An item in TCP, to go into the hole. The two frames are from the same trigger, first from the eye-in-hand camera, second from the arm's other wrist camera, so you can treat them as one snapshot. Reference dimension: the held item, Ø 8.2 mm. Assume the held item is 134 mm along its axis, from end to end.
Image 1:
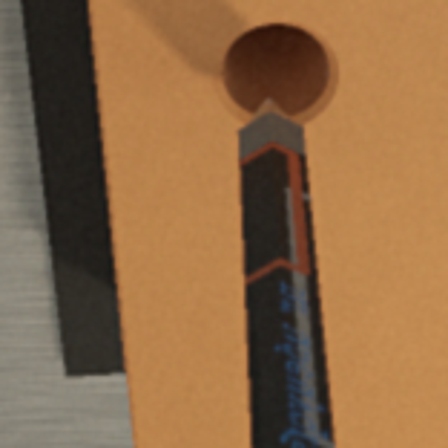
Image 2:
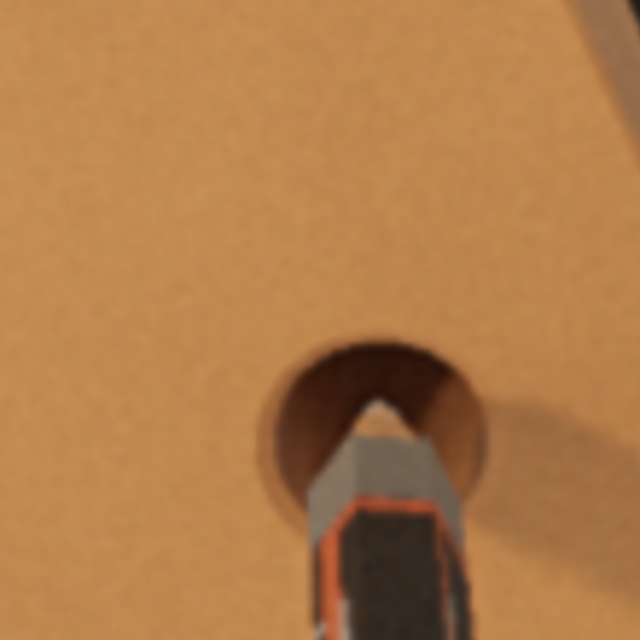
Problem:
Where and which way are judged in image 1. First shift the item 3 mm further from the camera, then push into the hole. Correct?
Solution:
No. That move goes the wrong way. Tilt the item's rear end 4° further from the camera, pivoting on its leading end. Shift the item 3 mm nearer to the camera. Then push it straight in.
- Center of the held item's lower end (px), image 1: (268, 102)
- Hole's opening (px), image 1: (276, 75)
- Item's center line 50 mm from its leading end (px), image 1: (285, 340)
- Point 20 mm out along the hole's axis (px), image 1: (282, 170)
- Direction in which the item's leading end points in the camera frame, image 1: [-0.02, -0.48, 0.88]
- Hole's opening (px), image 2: (381, 448)
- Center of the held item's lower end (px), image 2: (378, 409)
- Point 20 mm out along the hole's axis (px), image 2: (382, 596)
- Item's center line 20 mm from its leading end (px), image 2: (390, 580)
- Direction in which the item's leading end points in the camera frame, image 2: [-0.02, -0.48, 0.88]
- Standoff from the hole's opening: 1 mm
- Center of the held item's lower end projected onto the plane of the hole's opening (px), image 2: (378, 401)
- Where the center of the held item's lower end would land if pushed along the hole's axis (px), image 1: (268, 96)
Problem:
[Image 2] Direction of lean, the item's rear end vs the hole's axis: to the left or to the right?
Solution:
Right
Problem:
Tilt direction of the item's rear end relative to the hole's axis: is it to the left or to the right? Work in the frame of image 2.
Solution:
Right
